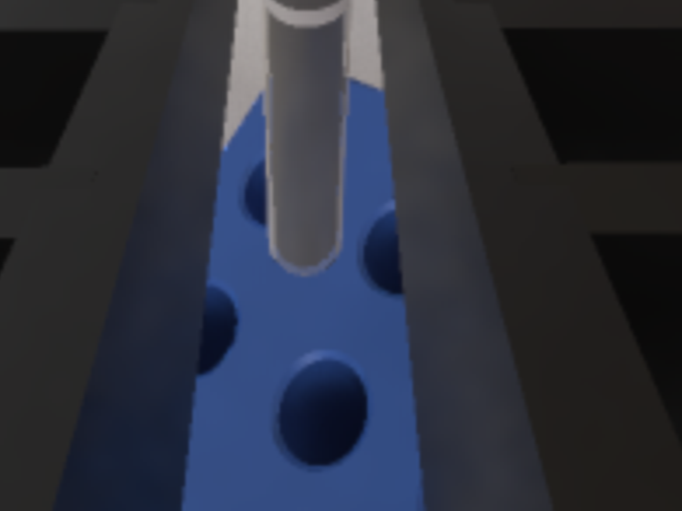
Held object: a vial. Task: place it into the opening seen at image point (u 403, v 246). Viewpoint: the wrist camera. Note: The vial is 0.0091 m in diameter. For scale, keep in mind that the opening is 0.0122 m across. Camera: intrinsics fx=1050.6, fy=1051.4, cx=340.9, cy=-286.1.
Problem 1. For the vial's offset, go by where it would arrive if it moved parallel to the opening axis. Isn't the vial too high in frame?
No

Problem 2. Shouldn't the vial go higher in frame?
Yes

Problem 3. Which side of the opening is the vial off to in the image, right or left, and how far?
Left, 7 mm

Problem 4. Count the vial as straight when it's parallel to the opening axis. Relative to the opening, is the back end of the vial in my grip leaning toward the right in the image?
Yes

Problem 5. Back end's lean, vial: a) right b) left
a

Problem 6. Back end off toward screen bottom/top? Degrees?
Toward screen top, 4.5°
